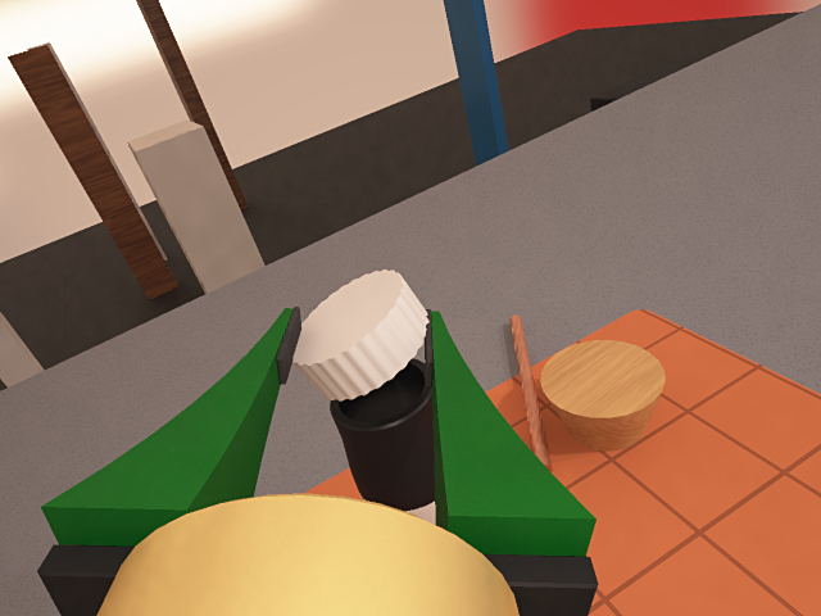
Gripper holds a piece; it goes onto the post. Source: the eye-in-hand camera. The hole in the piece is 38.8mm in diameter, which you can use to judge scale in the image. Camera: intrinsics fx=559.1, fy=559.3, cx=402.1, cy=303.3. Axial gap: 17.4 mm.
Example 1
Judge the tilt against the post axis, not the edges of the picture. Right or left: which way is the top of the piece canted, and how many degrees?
Left, 16.4 degrees
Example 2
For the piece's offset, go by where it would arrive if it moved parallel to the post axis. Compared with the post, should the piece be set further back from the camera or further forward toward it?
Further back
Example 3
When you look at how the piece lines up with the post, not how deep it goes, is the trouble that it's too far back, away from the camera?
No
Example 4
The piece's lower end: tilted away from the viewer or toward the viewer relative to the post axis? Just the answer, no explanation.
toward
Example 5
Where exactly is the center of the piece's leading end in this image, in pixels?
(372, 349)
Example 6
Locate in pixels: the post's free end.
(381, 389)
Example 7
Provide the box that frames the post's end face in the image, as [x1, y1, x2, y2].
[331, 356, 432, 427]
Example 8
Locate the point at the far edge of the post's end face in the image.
(371, 361)
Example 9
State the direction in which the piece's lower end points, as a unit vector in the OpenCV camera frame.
[0.53, 0.73, 0.44]
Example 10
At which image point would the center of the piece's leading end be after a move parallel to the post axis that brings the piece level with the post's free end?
(387, 389)
